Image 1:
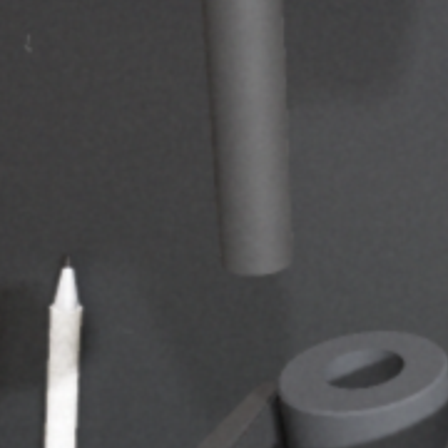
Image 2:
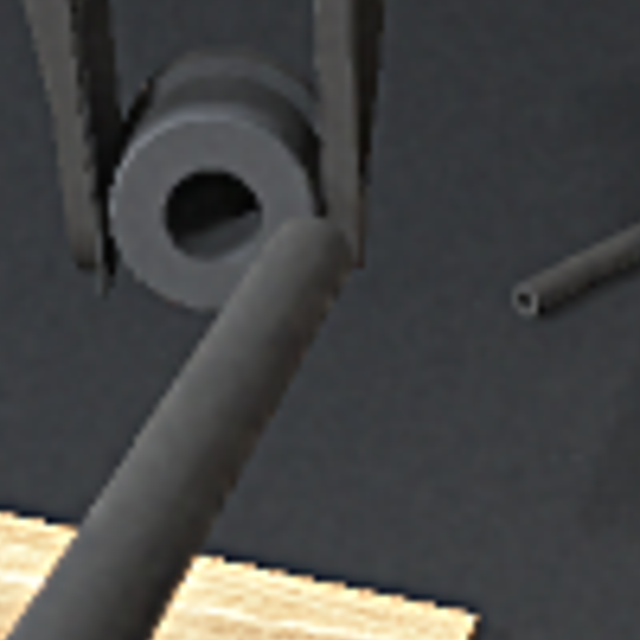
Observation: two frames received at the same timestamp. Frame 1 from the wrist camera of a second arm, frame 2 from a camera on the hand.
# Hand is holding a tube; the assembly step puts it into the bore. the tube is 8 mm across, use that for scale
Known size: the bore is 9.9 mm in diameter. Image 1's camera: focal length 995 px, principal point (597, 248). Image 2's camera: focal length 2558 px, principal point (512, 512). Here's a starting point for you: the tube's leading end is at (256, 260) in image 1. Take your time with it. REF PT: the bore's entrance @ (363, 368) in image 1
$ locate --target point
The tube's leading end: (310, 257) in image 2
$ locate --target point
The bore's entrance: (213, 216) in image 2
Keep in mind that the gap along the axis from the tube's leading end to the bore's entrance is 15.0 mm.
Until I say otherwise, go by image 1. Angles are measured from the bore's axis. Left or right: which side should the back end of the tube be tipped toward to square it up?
Left
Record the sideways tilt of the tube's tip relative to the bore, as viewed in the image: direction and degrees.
Left, 6°
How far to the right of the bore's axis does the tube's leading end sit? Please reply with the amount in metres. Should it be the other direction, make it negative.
-0.0101
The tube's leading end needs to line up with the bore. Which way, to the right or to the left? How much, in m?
Right, 0.0101 m
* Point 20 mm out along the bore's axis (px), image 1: (342, 215)
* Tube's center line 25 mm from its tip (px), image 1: (244, 46)
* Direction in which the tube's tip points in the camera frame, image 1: [-0.09, 0.91, 0.41]
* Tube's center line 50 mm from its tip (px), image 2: (198, 444)
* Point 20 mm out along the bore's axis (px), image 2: (194, 281)
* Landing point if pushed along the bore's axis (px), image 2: (318, 210)
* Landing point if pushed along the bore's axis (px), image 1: (276, 372)
